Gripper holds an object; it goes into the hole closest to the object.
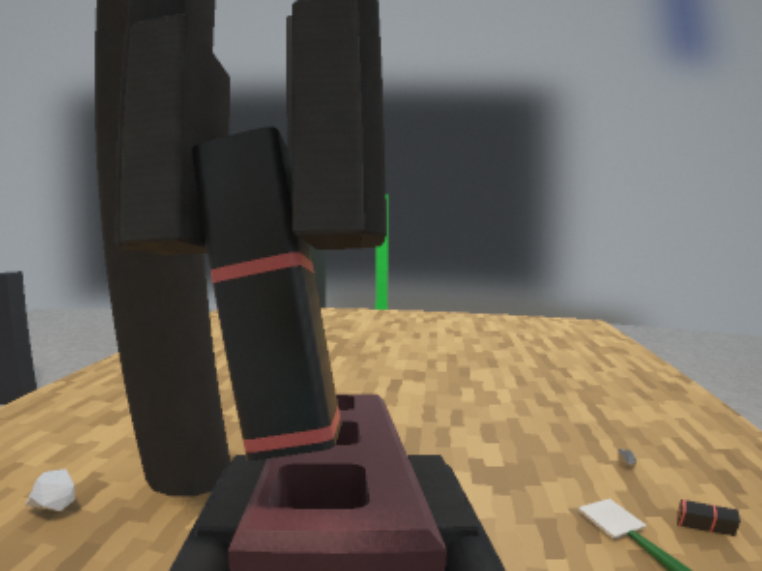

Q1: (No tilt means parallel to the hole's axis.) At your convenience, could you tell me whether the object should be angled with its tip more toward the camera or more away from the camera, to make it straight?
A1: Away
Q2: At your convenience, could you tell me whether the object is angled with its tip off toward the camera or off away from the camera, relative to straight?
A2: Toward
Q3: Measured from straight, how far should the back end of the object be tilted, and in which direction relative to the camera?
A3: 3°, toward the camera
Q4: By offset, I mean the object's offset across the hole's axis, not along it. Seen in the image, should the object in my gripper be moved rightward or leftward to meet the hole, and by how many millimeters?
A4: Rightward, 3.5 mm
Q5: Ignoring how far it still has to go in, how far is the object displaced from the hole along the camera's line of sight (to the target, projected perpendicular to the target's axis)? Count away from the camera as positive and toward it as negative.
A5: -2.1 mm
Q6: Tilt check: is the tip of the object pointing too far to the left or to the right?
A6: right
